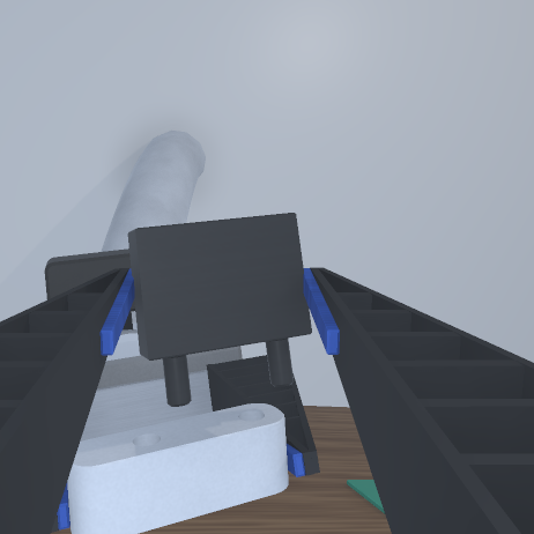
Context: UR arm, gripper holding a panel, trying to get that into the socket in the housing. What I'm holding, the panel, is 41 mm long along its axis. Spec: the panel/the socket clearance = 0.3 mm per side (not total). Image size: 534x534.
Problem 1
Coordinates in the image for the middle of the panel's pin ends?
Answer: (232, 394)
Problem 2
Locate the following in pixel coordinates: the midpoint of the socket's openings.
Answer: (200, 427)
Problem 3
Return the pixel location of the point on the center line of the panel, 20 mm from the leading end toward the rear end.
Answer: (222, 308)
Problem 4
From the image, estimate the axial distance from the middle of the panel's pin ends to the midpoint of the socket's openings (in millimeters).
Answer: 5.7
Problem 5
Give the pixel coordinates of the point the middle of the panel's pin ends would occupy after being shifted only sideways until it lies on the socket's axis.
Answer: (199, 402)
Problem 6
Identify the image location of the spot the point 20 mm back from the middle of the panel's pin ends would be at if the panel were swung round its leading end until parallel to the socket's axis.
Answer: (227, 309)
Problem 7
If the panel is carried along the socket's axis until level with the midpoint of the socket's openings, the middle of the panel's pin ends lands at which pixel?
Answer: (233, 418)
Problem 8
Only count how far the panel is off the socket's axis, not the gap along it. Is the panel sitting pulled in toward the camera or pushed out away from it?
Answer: Pushed out away from the camera, 3.9 mm.
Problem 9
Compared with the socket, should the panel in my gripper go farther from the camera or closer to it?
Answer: It should go closer to the camera.
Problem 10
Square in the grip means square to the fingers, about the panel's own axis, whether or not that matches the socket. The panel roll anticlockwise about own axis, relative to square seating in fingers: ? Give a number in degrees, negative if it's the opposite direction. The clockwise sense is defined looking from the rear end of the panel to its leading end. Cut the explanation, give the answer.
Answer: 17
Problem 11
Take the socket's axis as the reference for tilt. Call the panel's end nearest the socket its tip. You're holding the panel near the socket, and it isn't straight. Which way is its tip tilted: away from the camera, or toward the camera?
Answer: toward
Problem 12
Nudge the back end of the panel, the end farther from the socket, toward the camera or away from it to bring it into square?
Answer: Toward the camera
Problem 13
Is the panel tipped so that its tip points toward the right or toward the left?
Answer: Its tip points toward the right.
